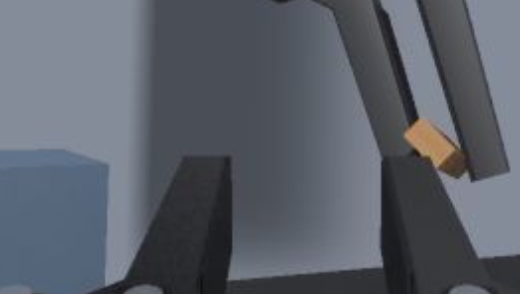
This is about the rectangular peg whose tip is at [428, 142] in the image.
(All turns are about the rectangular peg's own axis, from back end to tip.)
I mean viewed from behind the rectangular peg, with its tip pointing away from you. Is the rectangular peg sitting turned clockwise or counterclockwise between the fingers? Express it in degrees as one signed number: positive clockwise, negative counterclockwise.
29

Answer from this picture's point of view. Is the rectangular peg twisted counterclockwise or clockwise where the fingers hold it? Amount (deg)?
29 deg counterclockwise

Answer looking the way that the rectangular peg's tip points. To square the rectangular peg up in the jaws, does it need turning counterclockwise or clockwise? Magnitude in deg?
29 deg counterclockwise

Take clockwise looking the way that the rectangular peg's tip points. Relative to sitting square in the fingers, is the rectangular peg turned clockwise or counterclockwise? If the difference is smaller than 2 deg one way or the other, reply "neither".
Clockwise
